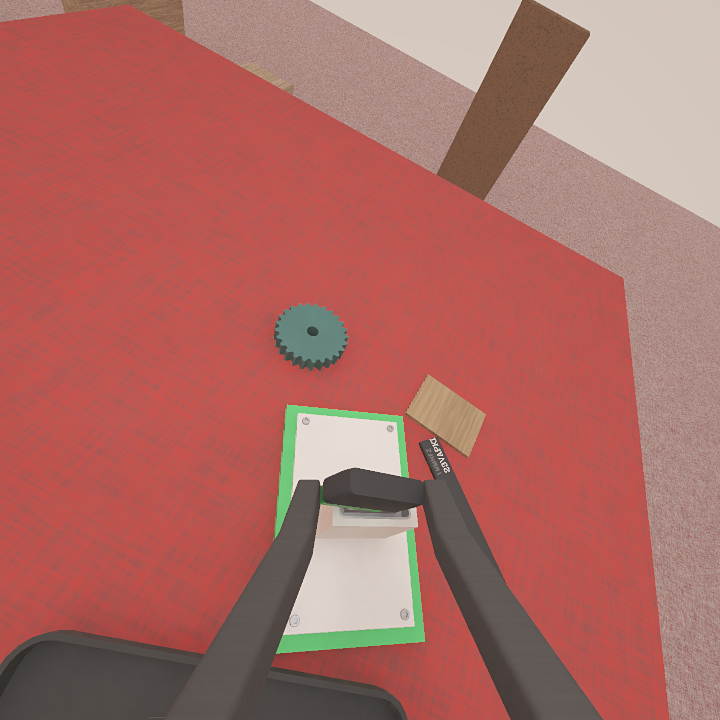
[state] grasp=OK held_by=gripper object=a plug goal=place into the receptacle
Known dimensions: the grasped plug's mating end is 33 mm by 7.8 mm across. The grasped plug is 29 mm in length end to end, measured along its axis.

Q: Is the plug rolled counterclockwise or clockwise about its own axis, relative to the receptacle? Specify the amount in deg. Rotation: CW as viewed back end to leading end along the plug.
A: 2 deg clockwise

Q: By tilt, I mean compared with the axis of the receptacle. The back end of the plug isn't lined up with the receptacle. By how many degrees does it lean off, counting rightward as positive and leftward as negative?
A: +18°

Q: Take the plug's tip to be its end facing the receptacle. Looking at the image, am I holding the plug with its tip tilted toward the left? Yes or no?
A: Yes
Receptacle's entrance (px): (375, 507)
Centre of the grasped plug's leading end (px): (350, 499)
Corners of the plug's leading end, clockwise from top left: (319, 485), (379, 495), (379, 512), (317, 504)
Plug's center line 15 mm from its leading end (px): (369, 493)
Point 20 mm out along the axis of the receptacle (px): (390, 498)
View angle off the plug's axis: 35 deg
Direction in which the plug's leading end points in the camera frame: [-0.57, 0.45, 0.69]
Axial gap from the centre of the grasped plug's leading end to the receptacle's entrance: 7.2 mm
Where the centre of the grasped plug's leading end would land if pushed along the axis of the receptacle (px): (346, 502)
